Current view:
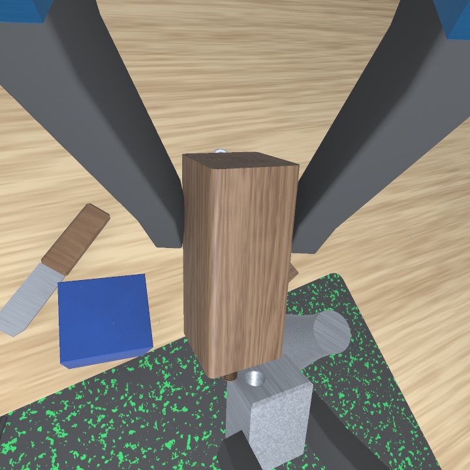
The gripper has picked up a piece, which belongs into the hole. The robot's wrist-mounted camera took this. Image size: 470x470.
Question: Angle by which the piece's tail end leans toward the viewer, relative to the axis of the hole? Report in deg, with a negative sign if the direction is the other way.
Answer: 0
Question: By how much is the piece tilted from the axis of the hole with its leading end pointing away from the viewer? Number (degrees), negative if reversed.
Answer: 0
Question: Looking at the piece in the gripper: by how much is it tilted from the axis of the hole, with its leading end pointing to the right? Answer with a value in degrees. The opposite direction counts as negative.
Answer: 0
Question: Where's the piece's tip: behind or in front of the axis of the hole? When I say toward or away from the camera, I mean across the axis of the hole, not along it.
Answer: In front
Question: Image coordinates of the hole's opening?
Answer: (254, 378)
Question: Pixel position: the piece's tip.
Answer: (229, 376)
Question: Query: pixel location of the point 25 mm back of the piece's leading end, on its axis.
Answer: (231, 318)
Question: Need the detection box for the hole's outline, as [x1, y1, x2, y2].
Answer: [245, 371, 264, 385]
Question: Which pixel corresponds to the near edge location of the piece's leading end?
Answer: (228, 382)
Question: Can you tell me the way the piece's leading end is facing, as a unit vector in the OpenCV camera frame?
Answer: [-0.04, 0.93, 0.36]
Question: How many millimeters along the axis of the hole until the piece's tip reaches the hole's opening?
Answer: 0.9 mm
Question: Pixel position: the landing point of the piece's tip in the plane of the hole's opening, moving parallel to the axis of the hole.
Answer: (229, 378)
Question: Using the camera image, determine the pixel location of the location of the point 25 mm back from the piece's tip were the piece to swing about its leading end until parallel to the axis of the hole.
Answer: (231, 319)
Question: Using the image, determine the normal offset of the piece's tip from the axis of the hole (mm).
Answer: 9.5
